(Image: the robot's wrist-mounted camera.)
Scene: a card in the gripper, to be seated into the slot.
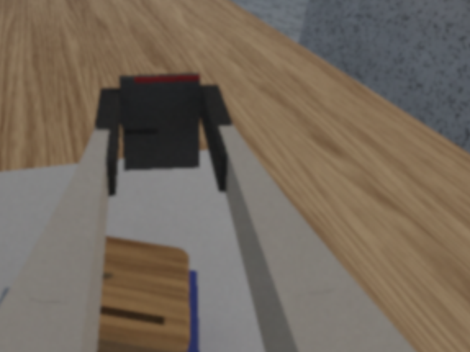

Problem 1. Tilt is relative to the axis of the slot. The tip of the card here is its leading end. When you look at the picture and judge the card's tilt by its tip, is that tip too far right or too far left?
The tip is too far right.

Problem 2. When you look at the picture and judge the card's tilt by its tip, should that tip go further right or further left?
The tip should go further left.

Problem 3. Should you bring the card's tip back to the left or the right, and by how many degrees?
The left, 9°

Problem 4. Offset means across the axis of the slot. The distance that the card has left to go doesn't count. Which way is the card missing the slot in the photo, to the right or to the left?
It's missing it to the right.

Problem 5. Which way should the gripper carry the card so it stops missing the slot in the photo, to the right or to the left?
It should carry it to the left.

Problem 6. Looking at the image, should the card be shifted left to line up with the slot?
Yes

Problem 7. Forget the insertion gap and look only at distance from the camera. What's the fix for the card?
Move it toward the camera.

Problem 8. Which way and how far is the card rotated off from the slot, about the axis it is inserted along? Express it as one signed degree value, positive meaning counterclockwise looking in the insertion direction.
+6°

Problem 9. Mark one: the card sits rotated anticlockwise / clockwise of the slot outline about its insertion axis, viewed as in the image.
anticlockwise
